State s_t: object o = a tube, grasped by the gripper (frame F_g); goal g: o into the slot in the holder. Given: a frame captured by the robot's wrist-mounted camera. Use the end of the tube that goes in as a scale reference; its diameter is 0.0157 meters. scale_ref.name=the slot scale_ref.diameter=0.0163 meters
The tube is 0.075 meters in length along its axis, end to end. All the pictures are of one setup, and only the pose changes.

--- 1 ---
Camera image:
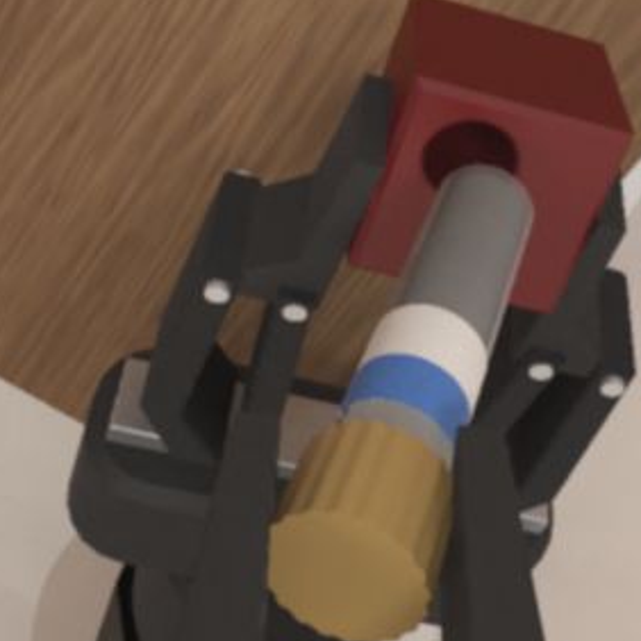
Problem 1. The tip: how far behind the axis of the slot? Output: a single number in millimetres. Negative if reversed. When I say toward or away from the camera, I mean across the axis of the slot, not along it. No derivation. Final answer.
-1.3
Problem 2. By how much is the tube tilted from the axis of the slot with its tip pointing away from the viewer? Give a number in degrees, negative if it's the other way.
+3
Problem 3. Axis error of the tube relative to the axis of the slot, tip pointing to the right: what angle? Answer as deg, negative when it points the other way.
+16
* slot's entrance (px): (470, 164)

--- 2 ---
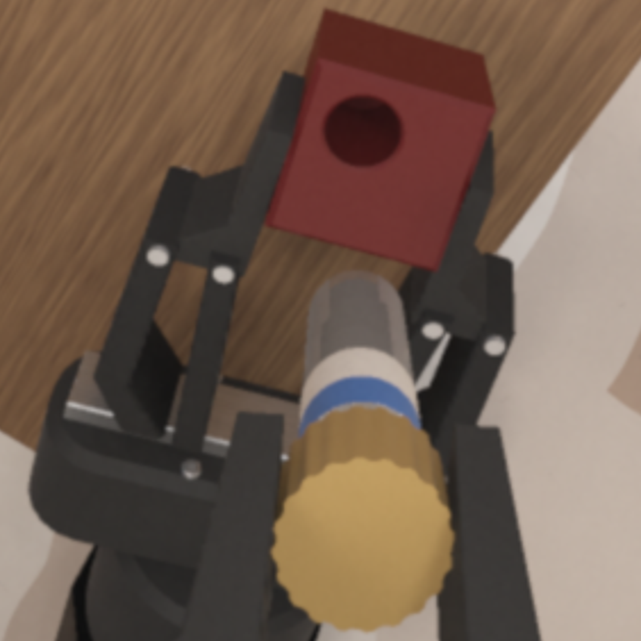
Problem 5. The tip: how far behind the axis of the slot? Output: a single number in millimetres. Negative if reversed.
+6.2
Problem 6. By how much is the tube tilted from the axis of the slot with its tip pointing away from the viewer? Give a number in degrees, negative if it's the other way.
+13
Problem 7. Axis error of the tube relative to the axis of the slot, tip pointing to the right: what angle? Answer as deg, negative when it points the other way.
-1
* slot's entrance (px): (362, 133)

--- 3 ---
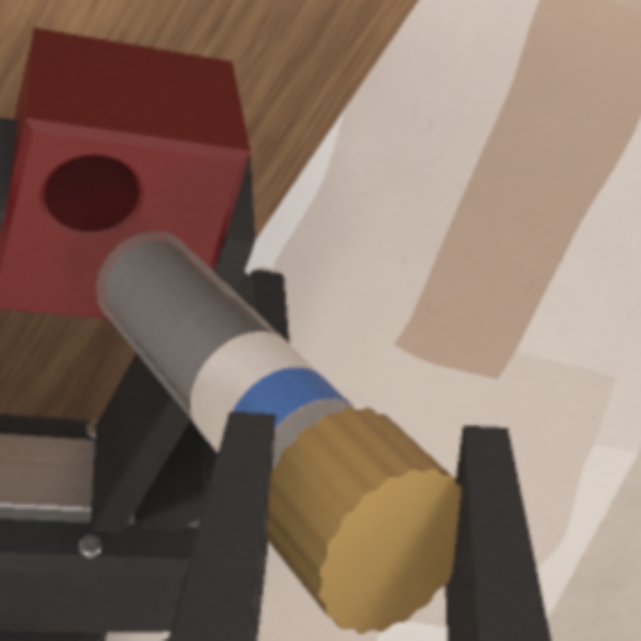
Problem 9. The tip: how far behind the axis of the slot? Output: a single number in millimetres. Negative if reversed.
-4.0
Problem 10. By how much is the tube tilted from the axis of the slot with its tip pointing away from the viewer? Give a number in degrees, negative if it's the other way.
+12
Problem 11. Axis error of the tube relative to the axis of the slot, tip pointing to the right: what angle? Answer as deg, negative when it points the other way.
-20
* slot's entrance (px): (92, 196)

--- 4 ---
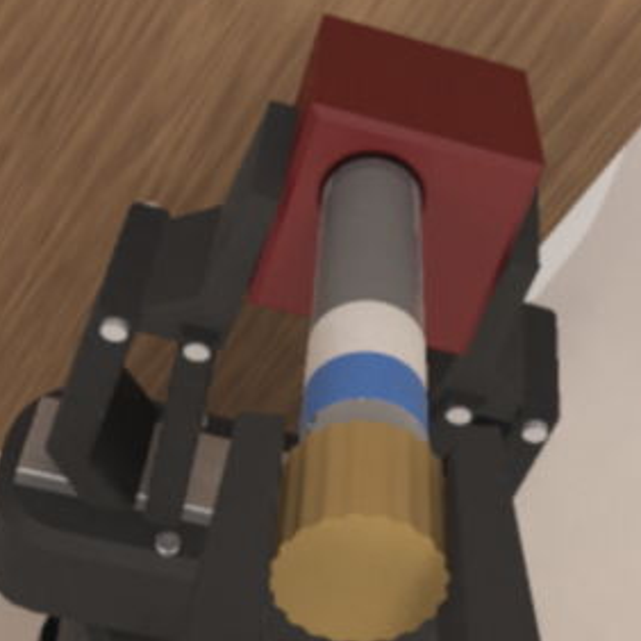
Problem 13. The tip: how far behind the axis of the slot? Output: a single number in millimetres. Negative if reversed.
0.0
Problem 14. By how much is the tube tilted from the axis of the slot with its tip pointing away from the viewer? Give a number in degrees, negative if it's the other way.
0
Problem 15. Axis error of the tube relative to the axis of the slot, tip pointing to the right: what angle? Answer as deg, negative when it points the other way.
0
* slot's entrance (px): (371, 196)
